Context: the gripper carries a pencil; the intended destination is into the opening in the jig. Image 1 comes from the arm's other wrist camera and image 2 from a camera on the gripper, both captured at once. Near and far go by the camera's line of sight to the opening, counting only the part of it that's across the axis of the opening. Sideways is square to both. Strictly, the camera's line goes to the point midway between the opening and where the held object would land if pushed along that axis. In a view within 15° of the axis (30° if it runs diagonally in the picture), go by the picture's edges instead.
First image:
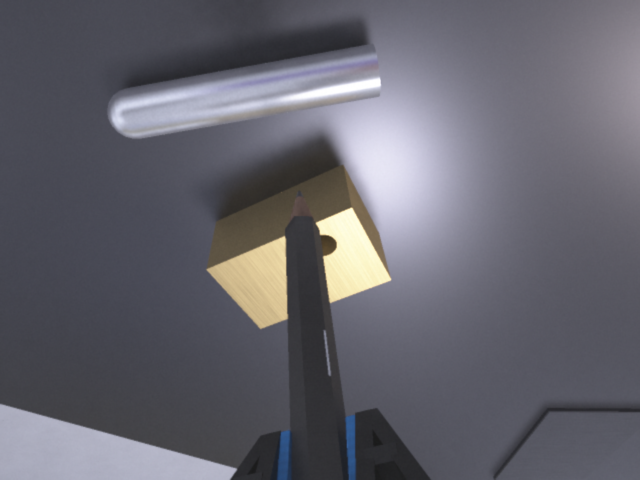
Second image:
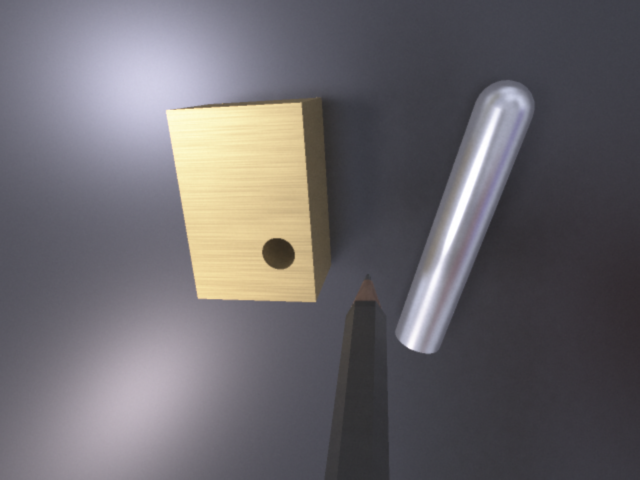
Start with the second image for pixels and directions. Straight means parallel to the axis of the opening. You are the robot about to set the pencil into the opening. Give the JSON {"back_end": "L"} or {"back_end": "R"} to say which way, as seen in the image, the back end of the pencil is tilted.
{"back_end": "R"}
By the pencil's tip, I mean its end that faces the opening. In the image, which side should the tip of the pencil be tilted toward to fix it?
Right
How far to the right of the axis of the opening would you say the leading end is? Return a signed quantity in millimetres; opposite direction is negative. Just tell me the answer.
+27.2
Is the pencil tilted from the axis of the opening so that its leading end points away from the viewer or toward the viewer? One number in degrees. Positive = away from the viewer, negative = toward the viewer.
-1
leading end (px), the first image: [299, 192]
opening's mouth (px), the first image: [323, 245]
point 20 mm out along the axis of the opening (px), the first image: [326, 283]
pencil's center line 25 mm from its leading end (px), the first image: [302, 235]
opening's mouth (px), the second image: [278, 253]
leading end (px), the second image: [368, 275]
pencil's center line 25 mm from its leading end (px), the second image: [365, 322]
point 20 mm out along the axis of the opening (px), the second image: [258, 281]
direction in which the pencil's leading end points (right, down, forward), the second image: [0.12, -0.39, 0.91]
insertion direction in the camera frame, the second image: [0.18, -0.34, 0.92]
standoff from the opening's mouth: 4.7 mm
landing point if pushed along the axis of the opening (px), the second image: [369, 268]
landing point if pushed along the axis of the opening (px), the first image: [298, 184]
